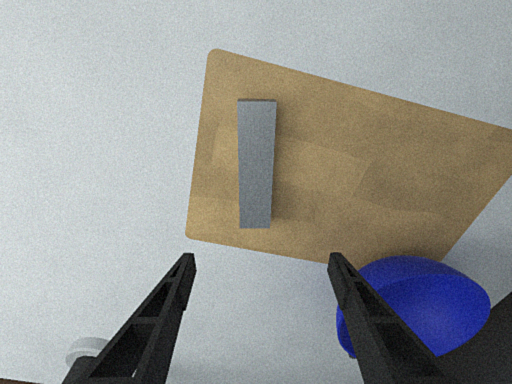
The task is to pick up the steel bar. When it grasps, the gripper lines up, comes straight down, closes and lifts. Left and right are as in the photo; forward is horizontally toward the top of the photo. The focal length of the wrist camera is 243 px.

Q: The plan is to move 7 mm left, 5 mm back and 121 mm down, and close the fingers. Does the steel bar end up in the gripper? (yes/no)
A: no

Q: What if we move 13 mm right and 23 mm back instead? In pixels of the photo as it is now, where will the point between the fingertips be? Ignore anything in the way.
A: (284, 291)

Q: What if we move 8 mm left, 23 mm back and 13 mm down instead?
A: (248, 273)

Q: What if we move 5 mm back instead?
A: (261, 268)
